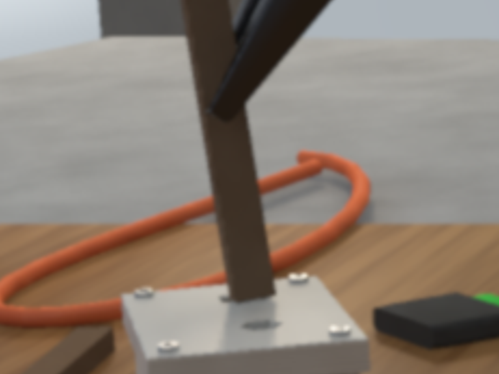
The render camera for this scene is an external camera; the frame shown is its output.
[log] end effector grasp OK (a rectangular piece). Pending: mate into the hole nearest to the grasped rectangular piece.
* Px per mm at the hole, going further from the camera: 0.9
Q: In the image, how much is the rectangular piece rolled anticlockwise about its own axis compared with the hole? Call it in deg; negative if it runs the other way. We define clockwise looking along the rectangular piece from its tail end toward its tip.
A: 7
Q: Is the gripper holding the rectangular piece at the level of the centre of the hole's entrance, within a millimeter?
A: Yes
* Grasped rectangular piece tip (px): (253, 297)
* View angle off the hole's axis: 77 degrees
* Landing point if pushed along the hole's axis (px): (253, 300)
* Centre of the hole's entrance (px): (243, 297)
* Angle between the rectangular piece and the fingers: 42 degrees
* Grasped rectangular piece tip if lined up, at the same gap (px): (243, 294)
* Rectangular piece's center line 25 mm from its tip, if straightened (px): (245, 198)
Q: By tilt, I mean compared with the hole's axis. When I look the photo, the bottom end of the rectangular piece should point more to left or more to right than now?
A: left
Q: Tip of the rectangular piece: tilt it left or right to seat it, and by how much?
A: Left by 5°
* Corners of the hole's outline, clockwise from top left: (220, 296), (263, 292), (267, 298), (223, 302)
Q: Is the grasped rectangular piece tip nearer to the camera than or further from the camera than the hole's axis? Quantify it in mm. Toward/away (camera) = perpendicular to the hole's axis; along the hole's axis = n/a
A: Unclear from this view: probably between 7.0 mm nearer and 4.0 mm further. A closer look or another angle would help.
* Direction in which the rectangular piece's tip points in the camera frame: [0.19, 0.97, 0.17]
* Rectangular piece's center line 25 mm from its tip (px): (237, 199)
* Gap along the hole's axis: 0.6 mm
